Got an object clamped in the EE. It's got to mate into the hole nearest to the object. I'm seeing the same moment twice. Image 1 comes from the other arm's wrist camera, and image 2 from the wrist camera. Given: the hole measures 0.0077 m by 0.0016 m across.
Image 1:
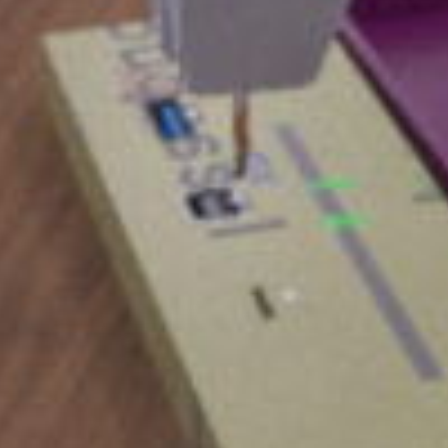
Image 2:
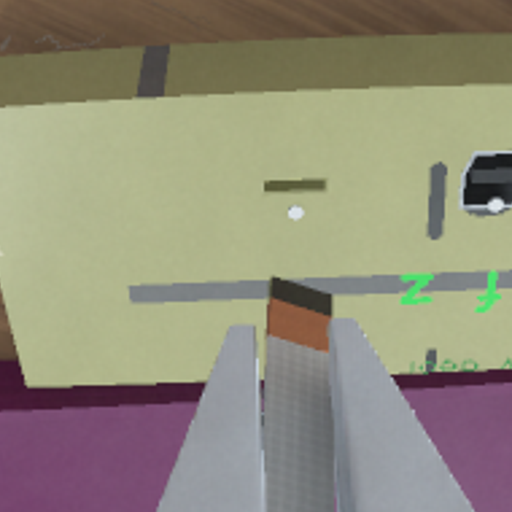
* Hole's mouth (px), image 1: (262, 302)
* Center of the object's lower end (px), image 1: (243, 163)
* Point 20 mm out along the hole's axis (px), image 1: (263, 181)
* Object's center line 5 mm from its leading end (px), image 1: (241, 132)
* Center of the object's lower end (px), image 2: (300, 288)
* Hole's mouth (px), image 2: (294, 186)
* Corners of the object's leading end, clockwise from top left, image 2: (272, 275), (332, 294), (328, 301), (268, 282)
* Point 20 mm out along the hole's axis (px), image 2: (299, 289)
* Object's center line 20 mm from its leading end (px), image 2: (298, 413)
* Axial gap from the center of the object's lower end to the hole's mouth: 23.2 mm
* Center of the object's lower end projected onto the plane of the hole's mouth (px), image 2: (295, 168)
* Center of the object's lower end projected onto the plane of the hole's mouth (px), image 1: (242, 304)
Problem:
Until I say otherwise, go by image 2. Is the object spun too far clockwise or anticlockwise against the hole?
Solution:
clockwise
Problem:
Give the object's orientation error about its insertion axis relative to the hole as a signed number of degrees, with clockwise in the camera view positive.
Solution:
23.1°
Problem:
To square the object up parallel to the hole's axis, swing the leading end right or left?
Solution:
Left
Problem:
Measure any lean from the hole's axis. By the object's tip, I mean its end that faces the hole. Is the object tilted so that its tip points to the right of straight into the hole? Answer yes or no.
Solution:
yes
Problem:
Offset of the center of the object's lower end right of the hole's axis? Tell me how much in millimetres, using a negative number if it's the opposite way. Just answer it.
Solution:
0.2
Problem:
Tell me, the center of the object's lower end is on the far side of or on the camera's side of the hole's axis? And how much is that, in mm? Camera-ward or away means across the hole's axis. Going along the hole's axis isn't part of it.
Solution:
2.8 mm to the camera's side
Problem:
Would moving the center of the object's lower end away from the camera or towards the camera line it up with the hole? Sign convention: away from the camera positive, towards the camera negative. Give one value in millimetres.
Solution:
2.8
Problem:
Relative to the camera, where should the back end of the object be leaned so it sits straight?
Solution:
Away from the camera
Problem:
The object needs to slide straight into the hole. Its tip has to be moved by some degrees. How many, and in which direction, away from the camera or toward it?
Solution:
3.6 degrees, toward the camera.
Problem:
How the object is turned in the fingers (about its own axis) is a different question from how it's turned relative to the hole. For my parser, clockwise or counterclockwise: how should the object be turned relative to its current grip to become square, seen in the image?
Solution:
counterclockwise
